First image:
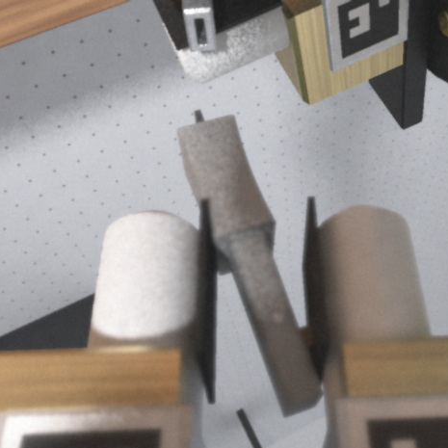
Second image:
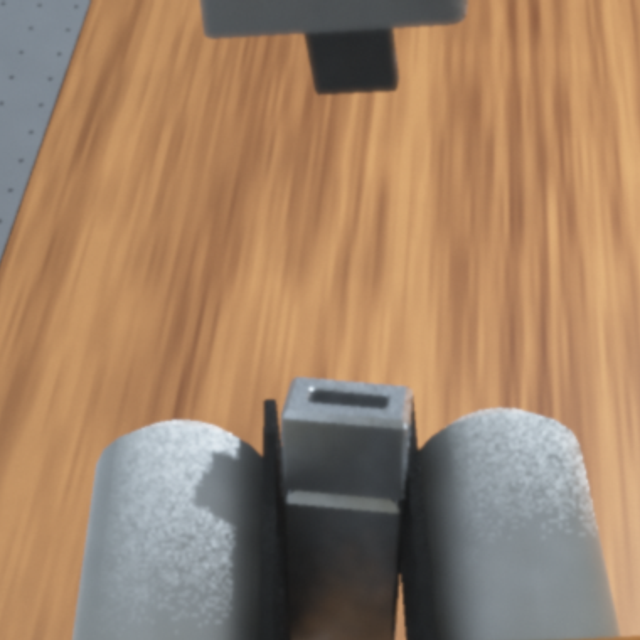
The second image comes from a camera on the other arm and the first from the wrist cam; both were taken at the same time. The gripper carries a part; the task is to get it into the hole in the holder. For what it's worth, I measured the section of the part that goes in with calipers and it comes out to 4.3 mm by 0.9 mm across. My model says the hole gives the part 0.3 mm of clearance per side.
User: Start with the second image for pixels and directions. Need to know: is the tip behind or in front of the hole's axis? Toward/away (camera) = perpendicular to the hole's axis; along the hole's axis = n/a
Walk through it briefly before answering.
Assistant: The second image: tip at (357, 88), hole at (348, 397)
The first image: tip at (198, 119), hole at (200, 32)
Let g be the gap along the axis, d the offset away from the second image's camera, and s the offset to the right in the second image
s ≈ 0.2 mm
In the second image it looks 16.0 mm out along the axis: 0.82 g + 0.57 d = 16.0
In the first image it looks -1.3 mm across the axis (right is positive): -0.98 d - 0.17 s = -1.3
Solving: g = 18.6 mm, d = 1.3 mm
Answer: Behind

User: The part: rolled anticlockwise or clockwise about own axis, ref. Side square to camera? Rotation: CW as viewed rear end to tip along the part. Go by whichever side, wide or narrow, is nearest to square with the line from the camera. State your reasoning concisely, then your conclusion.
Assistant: Across its tip, its midline runs from (317, 90) to (398, 86)
Square to the camera, that would run from (316, 95) to (398, 81)
So it's rolled about 13° clockwise
Answer: Clockwise

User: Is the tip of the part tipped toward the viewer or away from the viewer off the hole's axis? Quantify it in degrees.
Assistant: Away, 12 degrees

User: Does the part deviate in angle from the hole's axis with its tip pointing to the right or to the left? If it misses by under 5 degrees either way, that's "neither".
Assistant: Right
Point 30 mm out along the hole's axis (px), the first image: (213, 182)
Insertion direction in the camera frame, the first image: [-0.13, -0.86, 0.50]
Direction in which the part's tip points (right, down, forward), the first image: [-0.34, -0.87, 0.35]
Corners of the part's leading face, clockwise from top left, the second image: (318, 85), (399, 81), (397, 91), (315, 95)
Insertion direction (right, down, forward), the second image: [-0.04, 0.78, 0.62]
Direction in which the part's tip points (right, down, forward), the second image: [0.12, 0.64, 0.76]
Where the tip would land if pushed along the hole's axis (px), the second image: (351, 385)
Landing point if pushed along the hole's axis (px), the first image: (192, 33)
